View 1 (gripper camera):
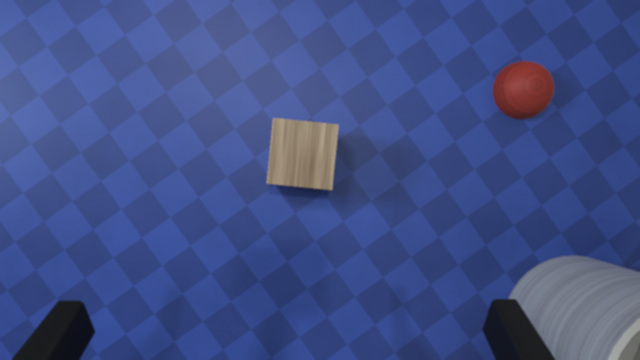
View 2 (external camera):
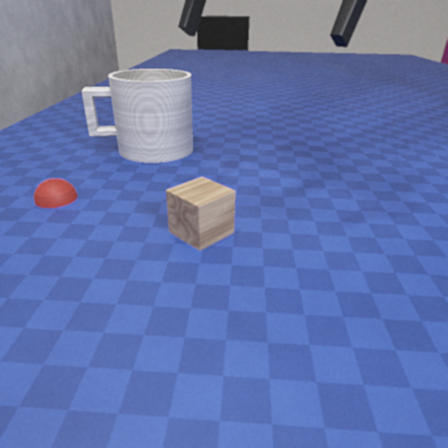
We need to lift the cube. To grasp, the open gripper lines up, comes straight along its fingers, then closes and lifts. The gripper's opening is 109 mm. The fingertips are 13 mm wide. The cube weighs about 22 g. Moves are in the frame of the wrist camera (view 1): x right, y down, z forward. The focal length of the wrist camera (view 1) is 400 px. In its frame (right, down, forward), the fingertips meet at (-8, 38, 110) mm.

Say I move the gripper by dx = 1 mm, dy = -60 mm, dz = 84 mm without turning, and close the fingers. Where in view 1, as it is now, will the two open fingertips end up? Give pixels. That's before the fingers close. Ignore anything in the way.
(191, 134) and (416, 135)

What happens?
The fingers miss it, and close on air.
